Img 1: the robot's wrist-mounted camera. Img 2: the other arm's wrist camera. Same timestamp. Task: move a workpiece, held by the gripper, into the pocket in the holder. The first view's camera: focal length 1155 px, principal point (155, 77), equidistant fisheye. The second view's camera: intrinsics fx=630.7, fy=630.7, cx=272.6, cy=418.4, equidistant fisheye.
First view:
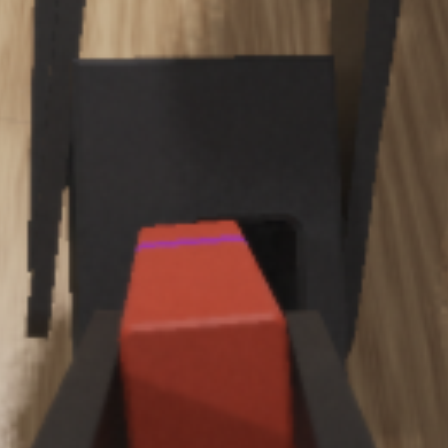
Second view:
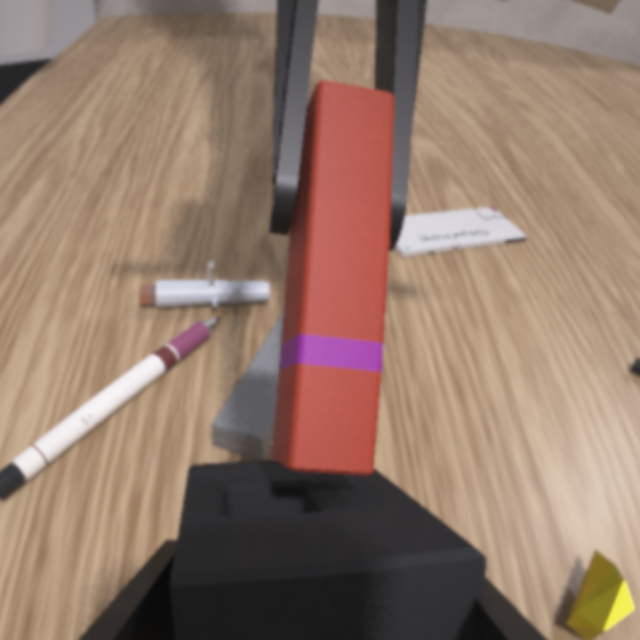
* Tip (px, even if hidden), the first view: (193, 291)
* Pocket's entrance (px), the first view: (247, 294)
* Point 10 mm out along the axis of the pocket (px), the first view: (265, 300)
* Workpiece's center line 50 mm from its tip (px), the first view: (209, 417)
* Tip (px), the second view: (318, 467)
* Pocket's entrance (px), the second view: (269, 496)
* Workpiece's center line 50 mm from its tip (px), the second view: (343, 126)
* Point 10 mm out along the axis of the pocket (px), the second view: (265, 425)
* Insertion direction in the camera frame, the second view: [0.04, 0.99, 0.13]
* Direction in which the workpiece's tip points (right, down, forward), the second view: [-0.08, 1.00, 0.00]
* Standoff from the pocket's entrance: 3.8 mm
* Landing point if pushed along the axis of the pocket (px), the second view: (319, 495)
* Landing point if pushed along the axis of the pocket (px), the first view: (188, 289)
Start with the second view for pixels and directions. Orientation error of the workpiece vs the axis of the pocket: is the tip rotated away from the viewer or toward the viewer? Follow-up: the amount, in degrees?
Toward, 8 degrees
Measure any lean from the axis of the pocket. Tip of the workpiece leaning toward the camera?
Yes
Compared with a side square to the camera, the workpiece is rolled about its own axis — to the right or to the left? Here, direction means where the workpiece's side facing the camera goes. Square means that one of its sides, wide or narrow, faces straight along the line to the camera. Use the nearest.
Right
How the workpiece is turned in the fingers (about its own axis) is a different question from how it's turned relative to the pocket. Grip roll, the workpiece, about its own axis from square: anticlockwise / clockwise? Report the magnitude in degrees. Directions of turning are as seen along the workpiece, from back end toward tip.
Anticlockwise, 5 degrees
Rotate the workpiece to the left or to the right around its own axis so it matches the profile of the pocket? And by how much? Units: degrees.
Left, 3 degrees
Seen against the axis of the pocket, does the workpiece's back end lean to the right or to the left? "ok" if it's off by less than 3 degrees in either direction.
Right
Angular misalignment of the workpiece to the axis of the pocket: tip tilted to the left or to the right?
Left
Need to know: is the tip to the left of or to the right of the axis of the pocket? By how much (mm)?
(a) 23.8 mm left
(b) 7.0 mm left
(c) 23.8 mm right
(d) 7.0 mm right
d
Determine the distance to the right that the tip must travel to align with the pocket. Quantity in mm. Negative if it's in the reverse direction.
-7.0
